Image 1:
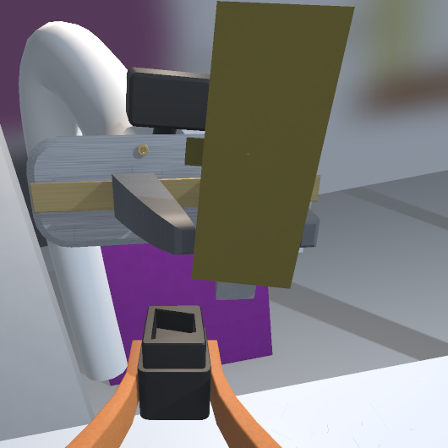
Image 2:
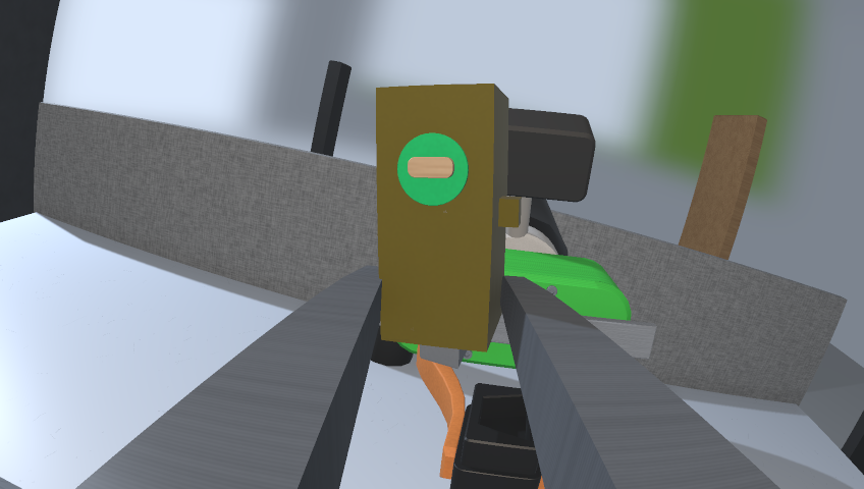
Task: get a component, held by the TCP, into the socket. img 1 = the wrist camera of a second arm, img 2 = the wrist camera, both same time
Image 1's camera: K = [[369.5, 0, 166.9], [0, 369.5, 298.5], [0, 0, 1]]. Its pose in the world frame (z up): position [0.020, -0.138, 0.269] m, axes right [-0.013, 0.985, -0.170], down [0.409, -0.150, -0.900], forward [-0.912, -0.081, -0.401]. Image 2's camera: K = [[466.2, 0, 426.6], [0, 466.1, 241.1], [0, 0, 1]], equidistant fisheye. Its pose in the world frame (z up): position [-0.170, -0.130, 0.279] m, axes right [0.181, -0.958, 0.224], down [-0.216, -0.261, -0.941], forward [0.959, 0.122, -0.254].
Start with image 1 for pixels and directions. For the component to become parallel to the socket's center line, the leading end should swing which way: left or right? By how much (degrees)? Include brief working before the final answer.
Leading end at (233, 289)
50 mm back along its center line: (266, 73)
If it were straight, that would be at (246, 74)
The difference has a component of 19.5 px right
At about 4.77 px/mm, that's 19.5 / 4.77 = 4.1 mm
Its tail end leans asin(4.1 / 50) = 5° that way, so its leading end points left
Answer: 5 deg right

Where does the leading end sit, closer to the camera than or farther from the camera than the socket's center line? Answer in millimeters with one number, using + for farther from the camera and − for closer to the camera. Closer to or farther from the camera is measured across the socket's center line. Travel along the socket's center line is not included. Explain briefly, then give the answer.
Image 1: leading end at (233, 289), socket at (174, 322)
Image 2: leading end at (445, 352), socket at (506, 412)
Let g be the gap along the axis, d the offset away from image 1's camera, and s the offset to the right in image 1
s ≈ 16.4 mm
In image 1 it looks 8.7 mm out along the axis: 0.89 g + 0.45 d - 0.04 s = 8.7
In image 2 it looks 11.6 mm out along the axis: 0.83 g - 0.56 d + 0.01 s = 11.6
Solving: g = 11.9 mm, d = -2.8 mm
Answer: -2.8

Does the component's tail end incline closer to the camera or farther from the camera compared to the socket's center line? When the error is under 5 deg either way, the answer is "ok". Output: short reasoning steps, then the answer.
If it were straight, the component would be seen about 69° from end-on
It's seen about 67° from end-on
Its tail end leans 69 - 67 = 2° closer to the camera, so its leading end points farther from the camera
Answer: ok
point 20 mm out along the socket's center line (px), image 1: (173, 256)
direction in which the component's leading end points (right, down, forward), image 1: [-0.06, 0.90, 0.43]
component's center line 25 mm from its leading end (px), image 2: (447, 248)
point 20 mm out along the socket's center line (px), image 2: (519, 338)
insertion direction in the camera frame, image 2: [-0.07, 0.97, 0.25]
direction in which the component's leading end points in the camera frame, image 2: [0.00, 0.98, 0.20]
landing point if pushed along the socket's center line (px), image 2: (441, 394)
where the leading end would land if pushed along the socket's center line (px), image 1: (231, 328)

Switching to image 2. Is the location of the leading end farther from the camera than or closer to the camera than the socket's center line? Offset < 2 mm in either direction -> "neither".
farther

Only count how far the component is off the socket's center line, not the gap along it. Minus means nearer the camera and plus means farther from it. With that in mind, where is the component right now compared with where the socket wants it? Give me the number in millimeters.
+4.6 mm
